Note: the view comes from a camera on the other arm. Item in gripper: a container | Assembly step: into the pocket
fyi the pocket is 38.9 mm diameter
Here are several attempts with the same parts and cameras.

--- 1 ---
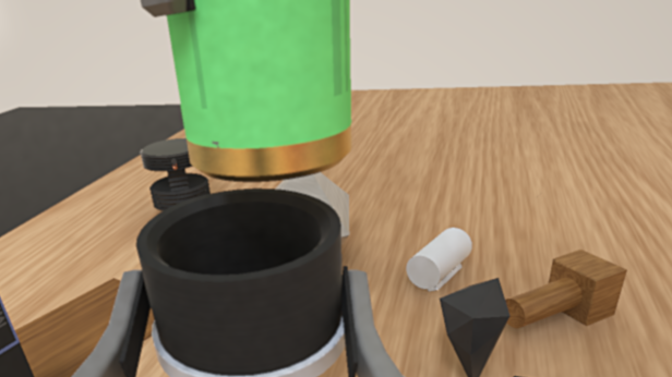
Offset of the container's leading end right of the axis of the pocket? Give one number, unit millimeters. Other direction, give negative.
9
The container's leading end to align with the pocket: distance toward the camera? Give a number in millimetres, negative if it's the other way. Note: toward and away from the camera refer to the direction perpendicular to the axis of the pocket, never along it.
9
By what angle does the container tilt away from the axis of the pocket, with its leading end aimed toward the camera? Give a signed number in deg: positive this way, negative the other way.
4
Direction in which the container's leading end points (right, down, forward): [0.08, 0.87, 0.48]

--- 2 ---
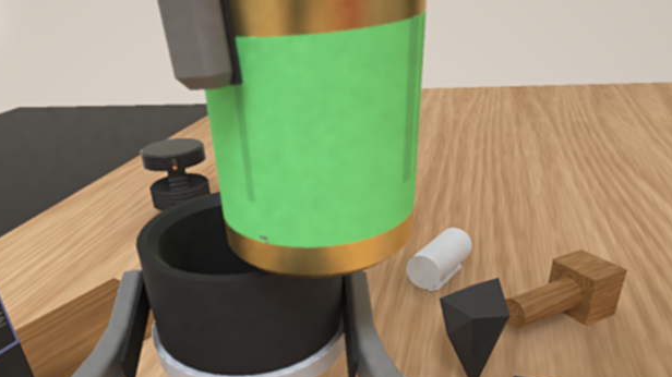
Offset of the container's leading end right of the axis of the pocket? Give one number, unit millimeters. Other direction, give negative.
17
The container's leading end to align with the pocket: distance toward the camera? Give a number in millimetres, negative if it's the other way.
-15
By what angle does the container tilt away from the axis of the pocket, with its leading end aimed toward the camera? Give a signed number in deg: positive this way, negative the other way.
-1
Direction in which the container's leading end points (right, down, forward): [0.08, 0.83, 0.56]

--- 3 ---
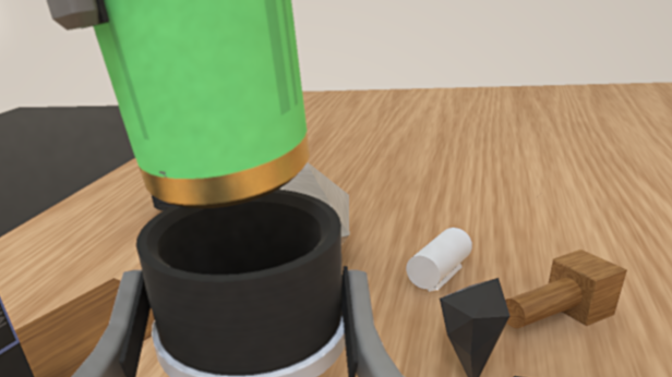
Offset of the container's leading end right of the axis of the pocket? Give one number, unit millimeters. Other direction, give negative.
-1
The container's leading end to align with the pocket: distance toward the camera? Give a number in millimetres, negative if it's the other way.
4
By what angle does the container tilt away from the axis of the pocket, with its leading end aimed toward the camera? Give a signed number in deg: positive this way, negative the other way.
-3
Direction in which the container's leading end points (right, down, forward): [0.14, 0.79, 0.60]

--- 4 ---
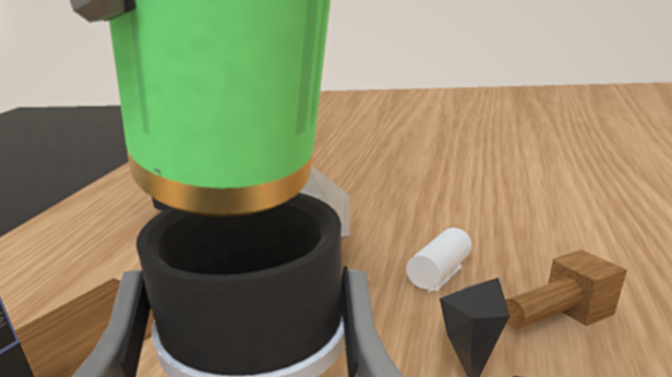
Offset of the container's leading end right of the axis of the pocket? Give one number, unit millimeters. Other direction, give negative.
-2
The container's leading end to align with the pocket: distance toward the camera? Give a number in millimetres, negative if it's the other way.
-3
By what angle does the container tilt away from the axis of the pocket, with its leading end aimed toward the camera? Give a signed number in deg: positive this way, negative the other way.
-10
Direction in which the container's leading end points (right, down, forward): [-0.07, 0.74, 0.67]
